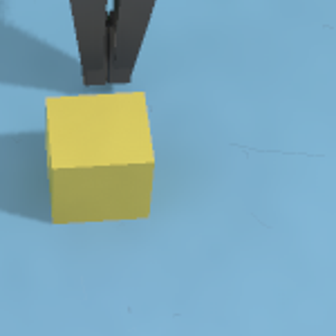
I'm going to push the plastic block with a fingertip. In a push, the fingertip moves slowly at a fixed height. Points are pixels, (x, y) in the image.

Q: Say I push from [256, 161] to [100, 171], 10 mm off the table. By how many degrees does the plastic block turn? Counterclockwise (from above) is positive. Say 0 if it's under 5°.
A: 0
